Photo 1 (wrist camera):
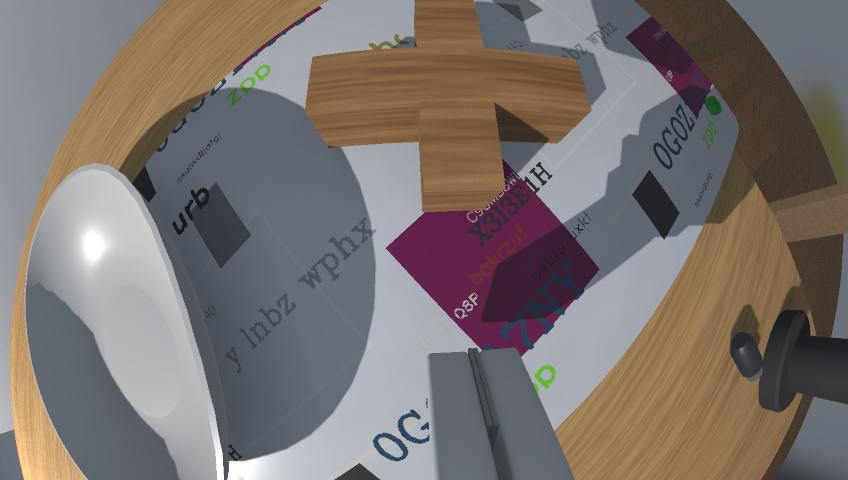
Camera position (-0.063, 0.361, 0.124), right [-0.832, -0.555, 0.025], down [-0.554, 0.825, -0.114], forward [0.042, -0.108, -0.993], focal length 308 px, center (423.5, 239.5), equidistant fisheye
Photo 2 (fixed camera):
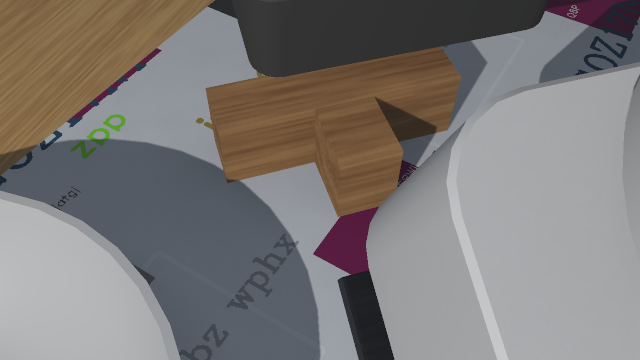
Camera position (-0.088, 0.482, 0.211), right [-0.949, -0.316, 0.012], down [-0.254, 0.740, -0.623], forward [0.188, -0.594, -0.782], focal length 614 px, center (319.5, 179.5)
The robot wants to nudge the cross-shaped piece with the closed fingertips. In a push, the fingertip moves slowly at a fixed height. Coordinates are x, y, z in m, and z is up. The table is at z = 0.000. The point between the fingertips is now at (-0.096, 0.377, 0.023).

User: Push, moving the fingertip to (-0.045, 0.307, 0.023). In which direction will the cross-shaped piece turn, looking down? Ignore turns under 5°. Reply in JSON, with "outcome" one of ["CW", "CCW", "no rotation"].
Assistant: {"outcome": "no rotation"}
